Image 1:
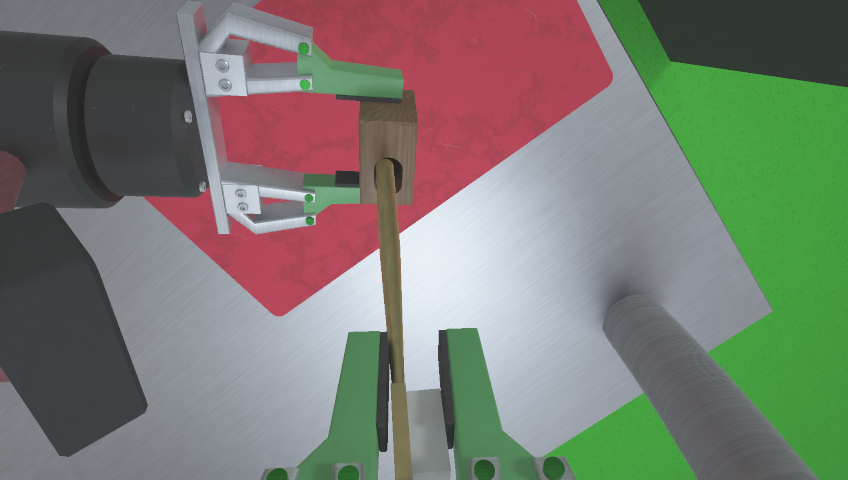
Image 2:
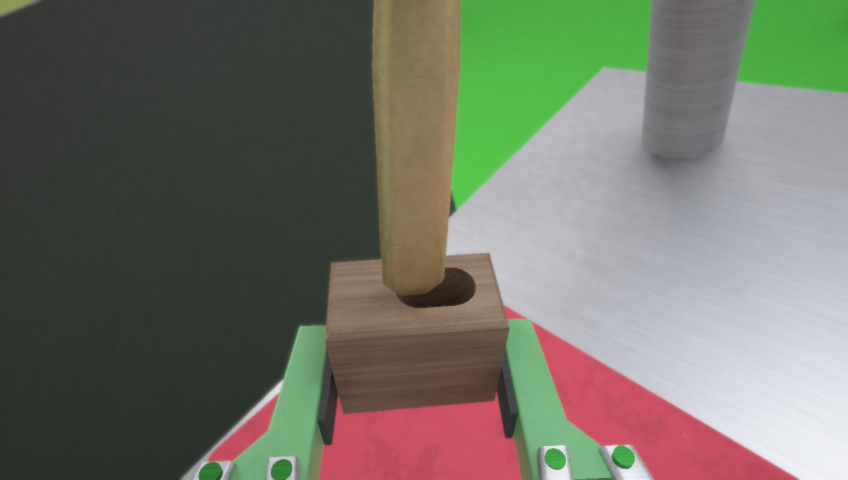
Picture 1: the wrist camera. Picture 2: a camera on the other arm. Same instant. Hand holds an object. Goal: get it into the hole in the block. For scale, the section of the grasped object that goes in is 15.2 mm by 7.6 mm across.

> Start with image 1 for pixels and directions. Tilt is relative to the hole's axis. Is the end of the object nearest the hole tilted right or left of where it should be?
left

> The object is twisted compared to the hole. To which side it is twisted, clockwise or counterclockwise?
Counterclockwise

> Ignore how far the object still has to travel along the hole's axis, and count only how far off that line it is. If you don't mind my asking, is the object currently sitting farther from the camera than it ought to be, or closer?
closer

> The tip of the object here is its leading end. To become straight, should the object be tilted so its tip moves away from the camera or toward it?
It should be tilted so its tip moves away from the camera.

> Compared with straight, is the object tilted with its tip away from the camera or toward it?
It's tilted with its tip toward the camera.

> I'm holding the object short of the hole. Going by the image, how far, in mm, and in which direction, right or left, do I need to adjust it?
2 mm, right
